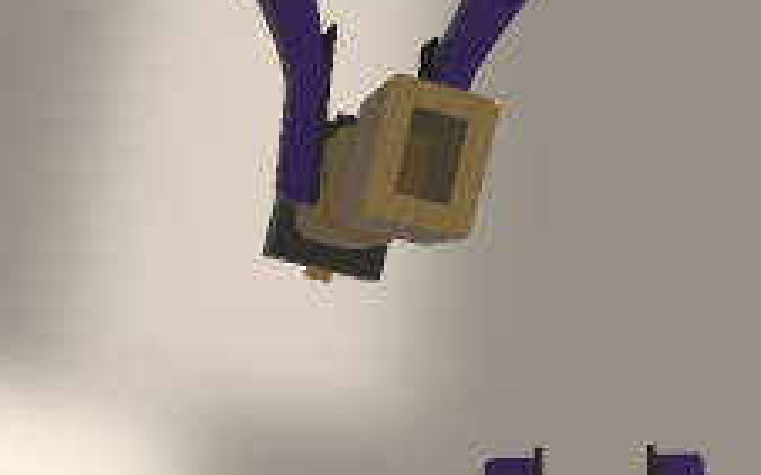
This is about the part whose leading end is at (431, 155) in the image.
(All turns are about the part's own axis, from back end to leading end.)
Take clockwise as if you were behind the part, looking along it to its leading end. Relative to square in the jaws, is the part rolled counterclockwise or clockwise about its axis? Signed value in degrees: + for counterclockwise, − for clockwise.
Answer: +8

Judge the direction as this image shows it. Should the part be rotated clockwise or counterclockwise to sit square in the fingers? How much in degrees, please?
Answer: Counterclockwise, 8°

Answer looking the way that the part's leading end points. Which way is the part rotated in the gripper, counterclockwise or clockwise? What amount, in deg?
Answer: Counterclockwise, 8°
